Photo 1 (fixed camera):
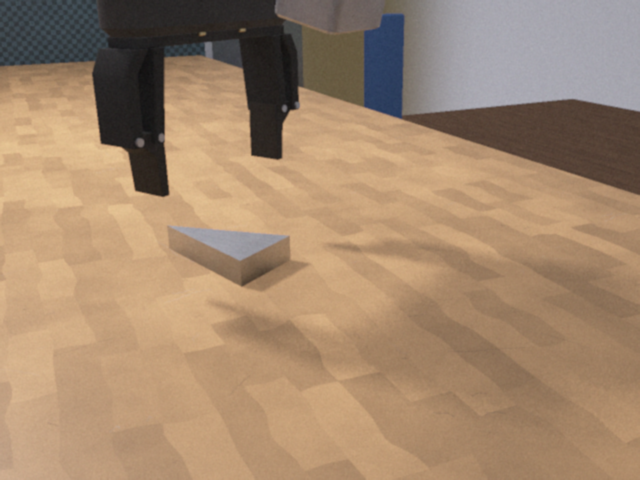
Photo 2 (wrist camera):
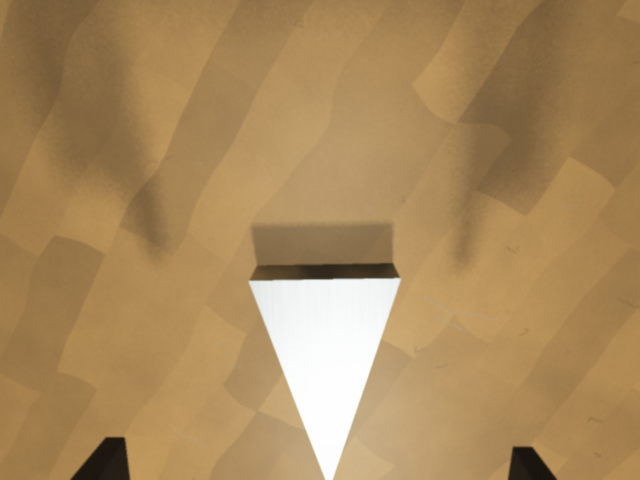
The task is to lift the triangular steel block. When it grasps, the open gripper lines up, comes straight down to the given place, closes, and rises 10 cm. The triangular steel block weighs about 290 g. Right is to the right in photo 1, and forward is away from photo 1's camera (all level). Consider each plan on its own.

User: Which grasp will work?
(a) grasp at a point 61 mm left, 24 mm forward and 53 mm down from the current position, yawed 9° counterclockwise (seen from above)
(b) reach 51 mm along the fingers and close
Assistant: (b)
